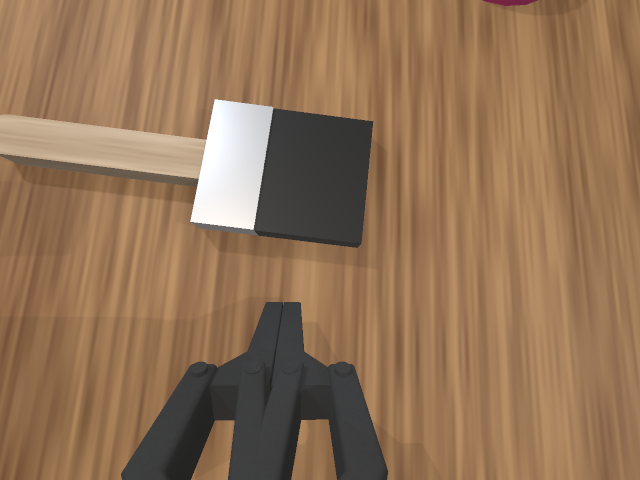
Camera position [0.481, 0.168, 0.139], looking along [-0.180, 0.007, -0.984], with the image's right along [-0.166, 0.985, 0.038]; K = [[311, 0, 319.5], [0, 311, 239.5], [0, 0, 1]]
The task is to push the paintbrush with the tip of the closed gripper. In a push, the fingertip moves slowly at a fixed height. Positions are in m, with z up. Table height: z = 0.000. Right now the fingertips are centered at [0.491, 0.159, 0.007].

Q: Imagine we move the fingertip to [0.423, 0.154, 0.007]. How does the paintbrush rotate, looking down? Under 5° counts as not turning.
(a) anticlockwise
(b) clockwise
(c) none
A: a
